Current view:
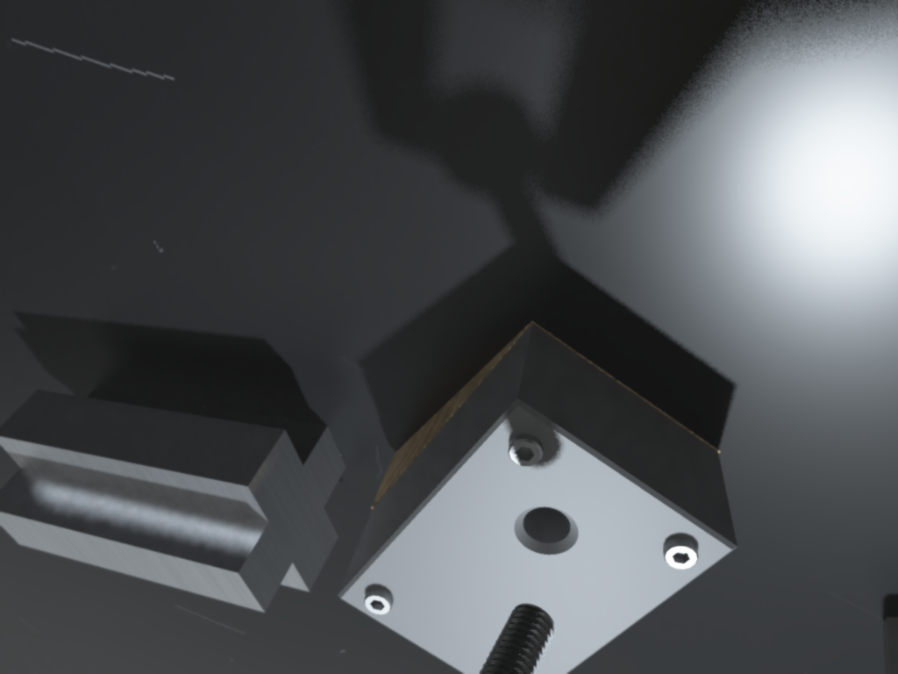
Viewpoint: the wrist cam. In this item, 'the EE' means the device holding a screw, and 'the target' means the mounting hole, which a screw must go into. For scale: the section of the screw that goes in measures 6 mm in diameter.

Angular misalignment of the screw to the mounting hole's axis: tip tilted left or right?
Right
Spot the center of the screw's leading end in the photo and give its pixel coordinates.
[534, 619]
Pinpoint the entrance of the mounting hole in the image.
[546, 530]
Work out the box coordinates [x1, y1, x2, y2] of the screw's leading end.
[513, 602, 555, 637]
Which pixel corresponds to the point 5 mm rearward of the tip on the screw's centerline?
[519, 649]
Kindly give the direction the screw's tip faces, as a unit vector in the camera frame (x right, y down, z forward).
[0.45, -0.44, 0.77]
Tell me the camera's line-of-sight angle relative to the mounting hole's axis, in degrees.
43°
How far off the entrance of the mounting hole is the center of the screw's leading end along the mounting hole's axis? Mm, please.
16.2 mm
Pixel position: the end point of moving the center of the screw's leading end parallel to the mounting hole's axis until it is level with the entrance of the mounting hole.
[544, 531]
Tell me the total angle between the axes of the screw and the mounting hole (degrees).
16°
